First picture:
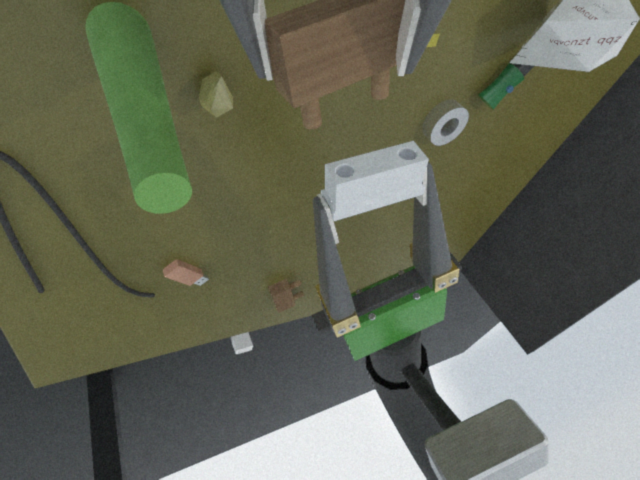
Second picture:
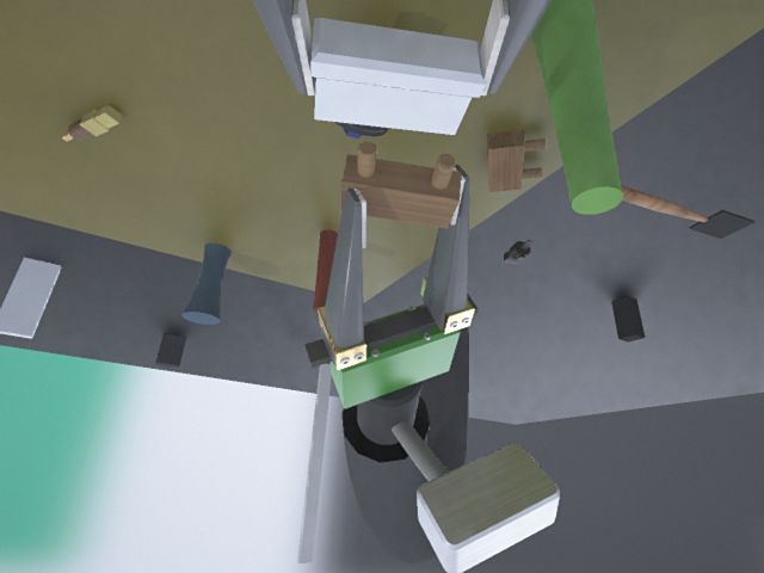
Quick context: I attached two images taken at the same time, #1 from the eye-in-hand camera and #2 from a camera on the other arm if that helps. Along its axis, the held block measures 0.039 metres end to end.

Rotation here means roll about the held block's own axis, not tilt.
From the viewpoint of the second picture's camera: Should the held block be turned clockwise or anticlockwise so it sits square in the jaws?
Anticlockwise
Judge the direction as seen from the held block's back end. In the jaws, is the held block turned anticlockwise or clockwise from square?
Anticlockwise
